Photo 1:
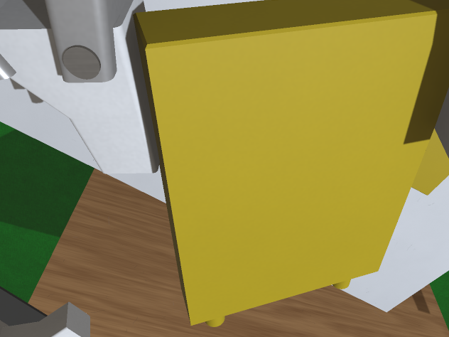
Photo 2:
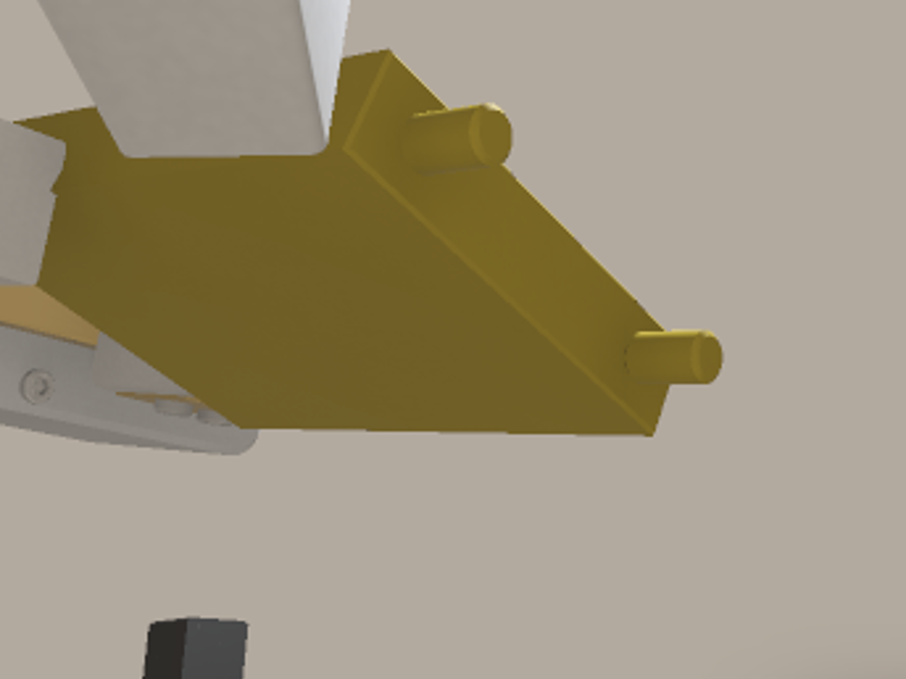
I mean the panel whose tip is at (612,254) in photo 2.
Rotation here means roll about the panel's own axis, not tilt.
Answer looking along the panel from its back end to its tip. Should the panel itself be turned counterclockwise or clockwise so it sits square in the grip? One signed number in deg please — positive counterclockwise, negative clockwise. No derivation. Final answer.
-19
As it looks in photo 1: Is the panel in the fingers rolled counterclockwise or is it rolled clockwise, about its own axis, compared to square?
counterclockwise
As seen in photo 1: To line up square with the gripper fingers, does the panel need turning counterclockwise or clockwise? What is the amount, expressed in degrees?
19° clockwise
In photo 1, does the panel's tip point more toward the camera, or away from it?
away
